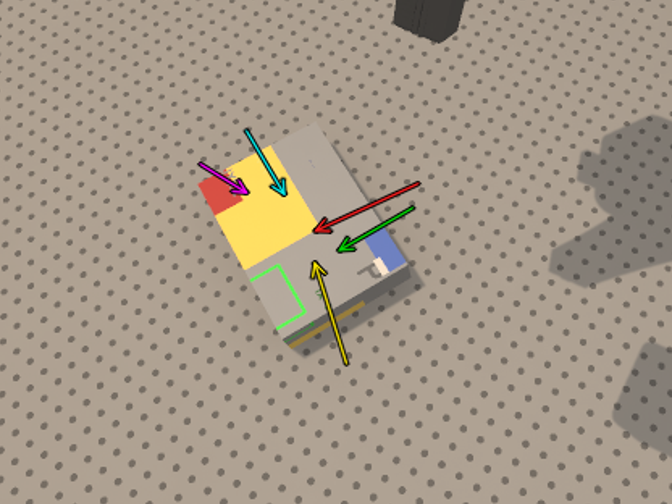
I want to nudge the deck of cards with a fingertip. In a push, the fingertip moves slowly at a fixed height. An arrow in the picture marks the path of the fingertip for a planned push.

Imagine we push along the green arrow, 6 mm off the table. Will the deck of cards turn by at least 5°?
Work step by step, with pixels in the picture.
The push goes from (412, 207) to (339, 250).
In the picture, it goes mostly left.
The center of mass is at (304, 230).
The push's line passes below the center of mass.
Pushing left, below the center of mass, turns it clockwise.
Answer: Yes
